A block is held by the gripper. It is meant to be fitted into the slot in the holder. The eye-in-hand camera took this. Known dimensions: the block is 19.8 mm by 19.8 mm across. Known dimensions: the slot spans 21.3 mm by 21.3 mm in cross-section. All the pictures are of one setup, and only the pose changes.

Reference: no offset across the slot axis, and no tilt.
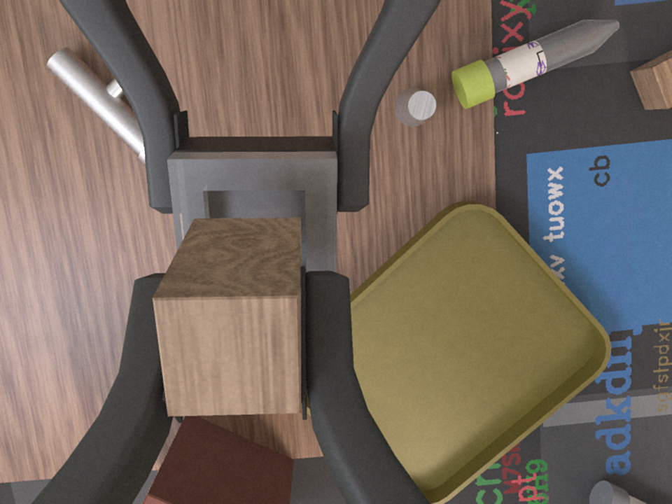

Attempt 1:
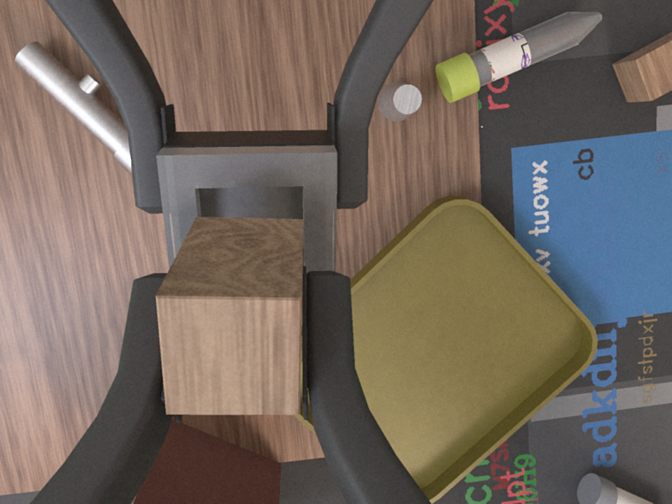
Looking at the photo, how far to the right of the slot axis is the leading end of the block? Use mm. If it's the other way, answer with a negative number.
0.3
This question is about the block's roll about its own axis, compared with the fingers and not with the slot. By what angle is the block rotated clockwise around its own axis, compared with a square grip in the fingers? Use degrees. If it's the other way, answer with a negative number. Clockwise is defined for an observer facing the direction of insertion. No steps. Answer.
2
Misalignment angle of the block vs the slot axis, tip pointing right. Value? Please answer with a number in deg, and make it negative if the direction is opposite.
3
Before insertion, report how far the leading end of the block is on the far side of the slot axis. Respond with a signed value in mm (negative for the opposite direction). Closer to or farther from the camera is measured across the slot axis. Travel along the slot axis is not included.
2.5
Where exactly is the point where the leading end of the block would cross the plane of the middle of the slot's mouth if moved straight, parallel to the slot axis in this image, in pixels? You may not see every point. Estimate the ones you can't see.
(252, 248)
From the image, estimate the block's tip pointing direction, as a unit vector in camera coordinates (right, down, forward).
[-0.04, -0.39, 0.92]

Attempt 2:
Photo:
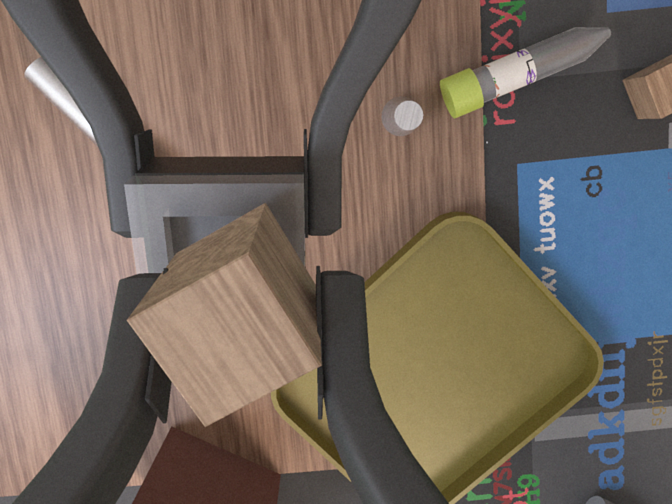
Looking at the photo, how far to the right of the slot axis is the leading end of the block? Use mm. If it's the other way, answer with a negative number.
5.6
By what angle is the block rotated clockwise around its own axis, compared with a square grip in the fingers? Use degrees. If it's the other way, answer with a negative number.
-29
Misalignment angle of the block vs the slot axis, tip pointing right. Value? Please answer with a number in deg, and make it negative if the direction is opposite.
2
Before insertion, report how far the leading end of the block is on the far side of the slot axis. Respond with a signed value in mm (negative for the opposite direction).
-3.8
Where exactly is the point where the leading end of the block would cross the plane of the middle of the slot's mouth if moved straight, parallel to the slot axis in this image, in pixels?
(251, 255)
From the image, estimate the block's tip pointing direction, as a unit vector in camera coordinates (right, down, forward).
[-0.04, -0.29, 0.96]

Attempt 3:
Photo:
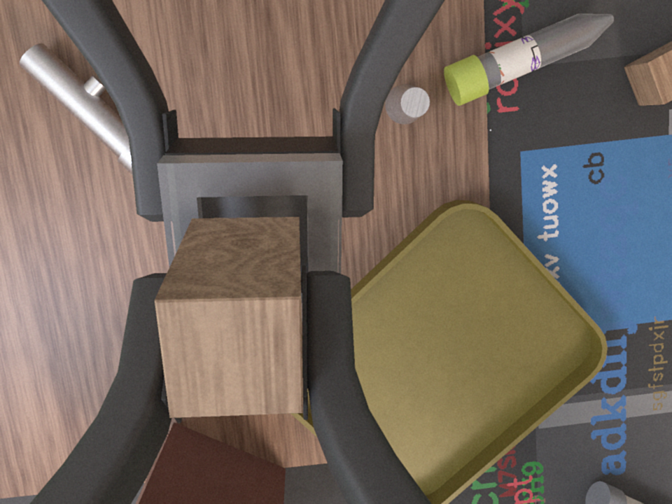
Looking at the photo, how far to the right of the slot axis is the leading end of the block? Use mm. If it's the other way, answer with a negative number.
-0.9
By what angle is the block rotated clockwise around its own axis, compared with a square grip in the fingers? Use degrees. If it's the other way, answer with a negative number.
0
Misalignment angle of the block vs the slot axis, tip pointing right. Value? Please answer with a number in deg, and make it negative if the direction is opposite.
1
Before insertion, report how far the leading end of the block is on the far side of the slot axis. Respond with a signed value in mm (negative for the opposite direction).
1.9
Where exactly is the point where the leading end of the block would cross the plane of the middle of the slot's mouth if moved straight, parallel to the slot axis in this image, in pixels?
(249, 255)
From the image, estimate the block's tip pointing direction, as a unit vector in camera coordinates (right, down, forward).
[-0.07, -0.40, 0.91]

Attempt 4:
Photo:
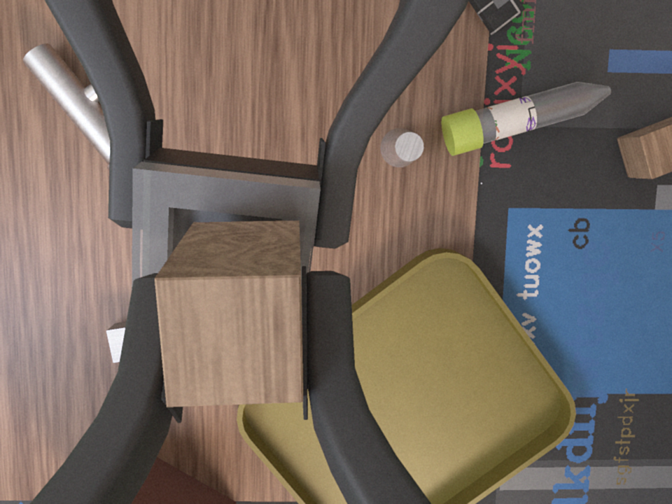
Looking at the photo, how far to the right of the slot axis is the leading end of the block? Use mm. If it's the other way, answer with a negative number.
5.2
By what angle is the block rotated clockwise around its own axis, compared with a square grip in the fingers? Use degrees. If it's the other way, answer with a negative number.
0
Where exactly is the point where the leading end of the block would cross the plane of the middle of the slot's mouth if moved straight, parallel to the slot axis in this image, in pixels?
(249, 267)
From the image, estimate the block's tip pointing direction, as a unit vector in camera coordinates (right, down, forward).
[-0.07, -0.29, 0.96]

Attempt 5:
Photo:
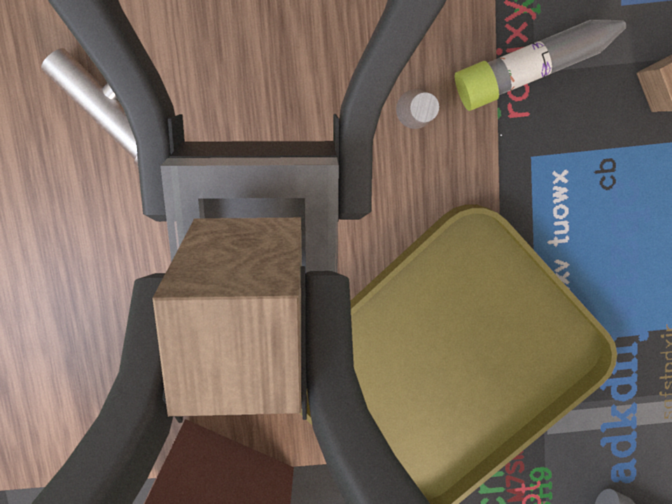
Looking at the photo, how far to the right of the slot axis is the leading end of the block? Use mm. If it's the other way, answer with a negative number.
0.1
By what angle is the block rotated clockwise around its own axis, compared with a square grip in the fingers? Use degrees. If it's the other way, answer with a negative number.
0
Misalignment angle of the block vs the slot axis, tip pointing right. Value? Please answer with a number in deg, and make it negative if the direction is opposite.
0
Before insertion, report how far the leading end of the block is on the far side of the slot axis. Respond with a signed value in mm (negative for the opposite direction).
0.1
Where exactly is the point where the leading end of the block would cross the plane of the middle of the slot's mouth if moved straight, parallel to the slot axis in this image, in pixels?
(254, 247)
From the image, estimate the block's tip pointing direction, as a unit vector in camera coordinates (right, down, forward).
[-0.04, -0.39, 0.92]

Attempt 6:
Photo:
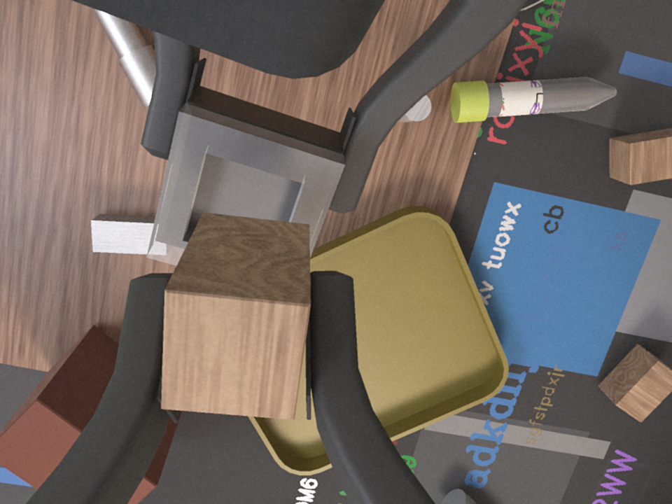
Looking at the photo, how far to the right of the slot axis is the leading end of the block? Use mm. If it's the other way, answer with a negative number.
4.4
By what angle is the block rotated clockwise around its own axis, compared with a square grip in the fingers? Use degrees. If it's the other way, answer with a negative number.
8
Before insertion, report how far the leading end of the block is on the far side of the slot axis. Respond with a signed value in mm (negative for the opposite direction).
2.5
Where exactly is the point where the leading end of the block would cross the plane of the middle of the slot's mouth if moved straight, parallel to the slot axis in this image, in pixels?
(259, 227)
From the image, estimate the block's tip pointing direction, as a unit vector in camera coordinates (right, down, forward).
[-0.04, -0.39, 0.92]

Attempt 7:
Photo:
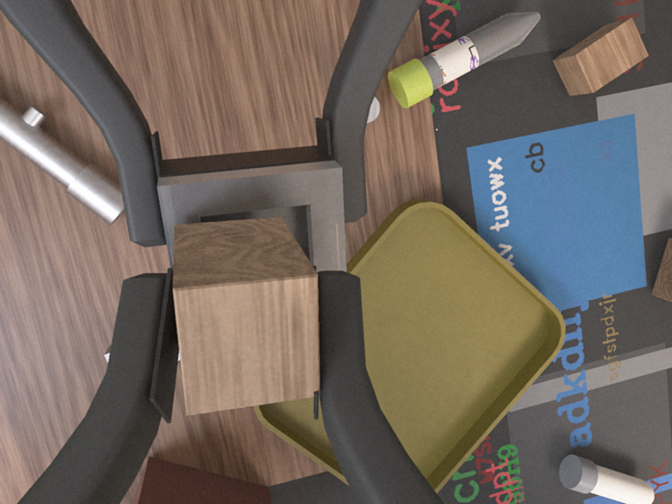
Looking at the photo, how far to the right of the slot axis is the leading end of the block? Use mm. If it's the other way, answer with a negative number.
-5.8
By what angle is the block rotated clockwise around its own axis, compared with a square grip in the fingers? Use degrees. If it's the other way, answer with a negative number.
-1
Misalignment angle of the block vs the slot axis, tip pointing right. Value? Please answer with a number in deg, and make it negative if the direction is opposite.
-2
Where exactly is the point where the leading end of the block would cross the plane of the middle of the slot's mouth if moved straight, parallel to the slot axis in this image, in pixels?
(231, 265)
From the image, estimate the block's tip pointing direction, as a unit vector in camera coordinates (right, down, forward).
[-0.24, -0.31, 0.92]
